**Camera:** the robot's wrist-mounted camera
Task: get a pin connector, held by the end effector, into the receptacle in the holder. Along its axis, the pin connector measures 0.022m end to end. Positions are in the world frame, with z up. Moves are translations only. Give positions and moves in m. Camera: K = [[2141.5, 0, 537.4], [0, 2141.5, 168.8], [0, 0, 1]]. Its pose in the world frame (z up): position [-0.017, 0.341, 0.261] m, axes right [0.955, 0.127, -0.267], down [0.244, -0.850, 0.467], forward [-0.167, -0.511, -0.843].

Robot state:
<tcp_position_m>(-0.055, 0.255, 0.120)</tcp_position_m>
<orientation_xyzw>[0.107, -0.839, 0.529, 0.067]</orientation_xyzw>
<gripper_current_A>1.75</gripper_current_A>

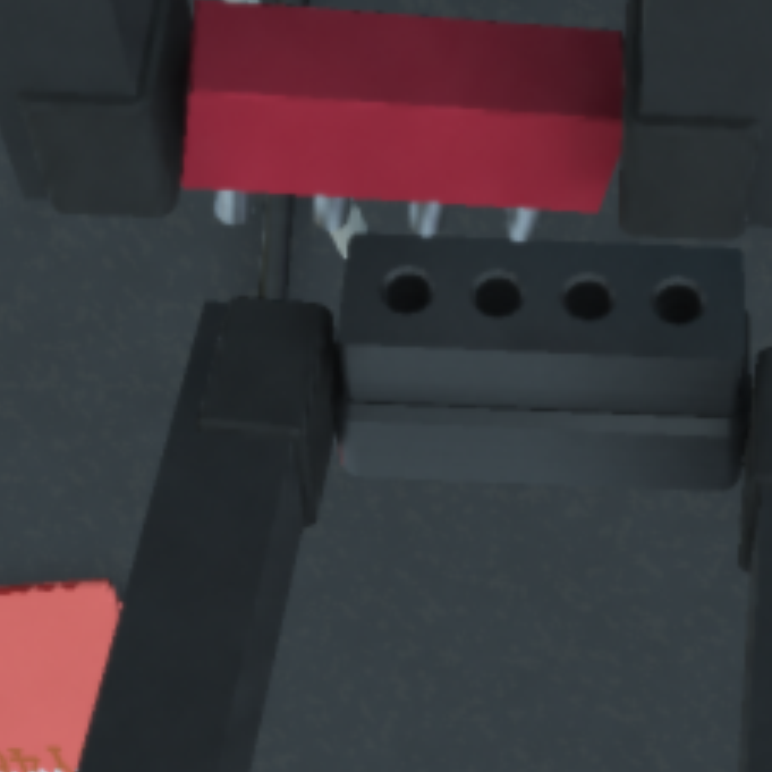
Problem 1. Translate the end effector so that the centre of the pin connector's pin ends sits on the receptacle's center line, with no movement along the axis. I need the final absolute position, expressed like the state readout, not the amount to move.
(-0.042, 0.257, 0.116)
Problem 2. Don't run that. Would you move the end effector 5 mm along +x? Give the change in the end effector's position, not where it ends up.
(0.005, 0.000, 0.000)
